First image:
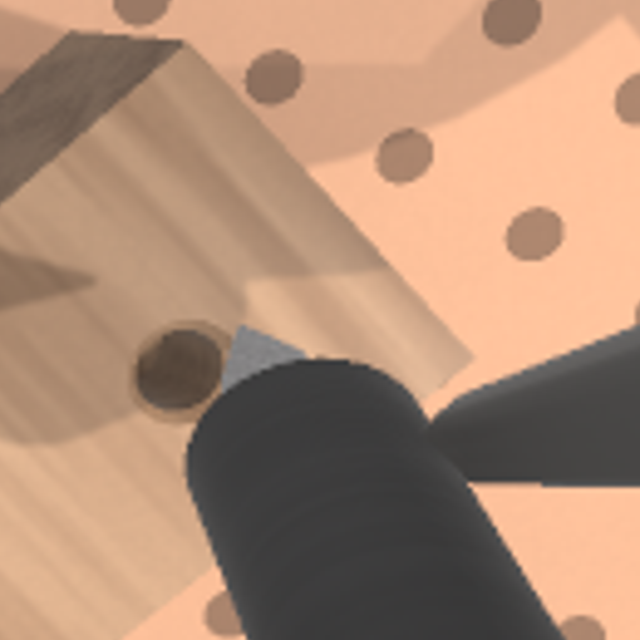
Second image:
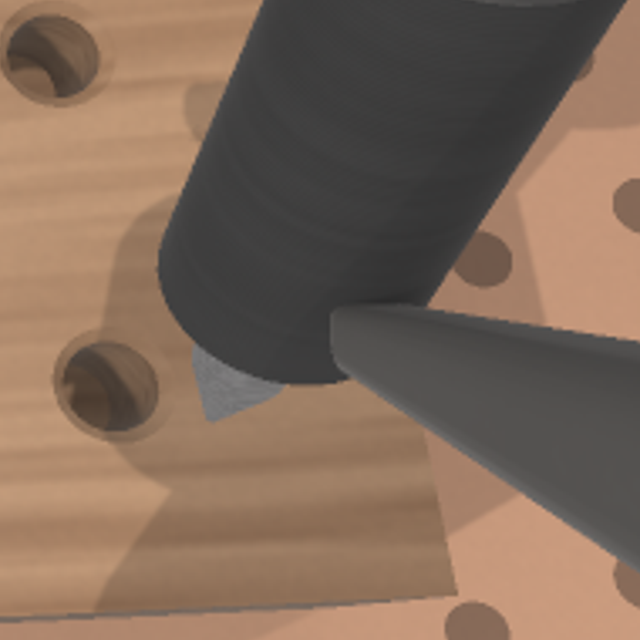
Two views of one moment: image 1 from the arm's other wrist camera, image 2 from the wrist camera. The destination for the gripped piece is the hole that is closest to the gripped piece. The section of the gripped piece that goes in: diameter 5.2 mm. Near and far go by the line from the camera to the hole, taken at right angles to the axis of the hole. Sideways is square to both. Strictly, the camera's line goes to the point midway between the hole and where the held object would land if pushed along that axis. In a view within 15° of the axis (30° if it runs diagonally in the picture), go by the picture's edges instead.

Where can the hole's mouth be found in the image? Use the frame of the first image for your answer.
(184, 372)
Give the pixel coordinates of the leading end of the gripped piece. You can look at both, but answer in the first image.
(242, 330)
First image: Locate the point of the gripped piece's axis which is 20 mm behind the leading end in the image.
(308, 463)
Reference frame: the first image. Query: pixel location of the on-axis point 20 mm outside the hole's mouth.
(315, 430)
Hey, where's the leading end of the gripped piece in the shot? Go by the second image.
(211, 416)
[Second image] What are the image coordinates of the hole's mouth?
(114, 385)
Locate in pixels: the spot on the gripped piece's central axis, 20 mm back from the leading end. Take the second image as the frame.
(289, 271)
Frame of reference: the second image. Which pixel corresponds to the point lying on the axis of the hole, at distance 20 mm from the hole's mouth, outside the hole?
(216, 341)
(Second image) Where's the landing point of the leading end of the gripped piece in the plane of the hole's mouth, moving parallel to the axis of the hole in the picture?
(171, 430)
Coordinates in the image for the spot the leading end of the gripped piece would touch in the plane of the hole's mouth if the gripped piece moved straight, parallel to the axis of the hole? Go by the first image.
(193, 312)
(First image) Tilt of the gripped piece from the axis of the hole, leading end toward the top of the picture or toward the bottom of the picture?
up
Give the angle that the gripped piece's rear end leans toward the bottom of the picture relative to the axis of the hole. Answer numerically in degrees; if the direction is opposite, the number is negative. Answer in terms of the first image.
17
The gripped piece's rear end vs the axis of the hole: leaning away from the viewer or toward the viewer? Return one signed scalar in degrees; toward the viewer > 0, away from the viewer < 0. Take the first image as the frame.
4
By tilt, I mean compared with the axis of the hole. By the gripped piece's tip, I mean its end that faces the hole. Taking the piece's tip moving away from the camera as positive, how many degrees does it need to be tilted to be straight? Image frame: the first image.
-4°
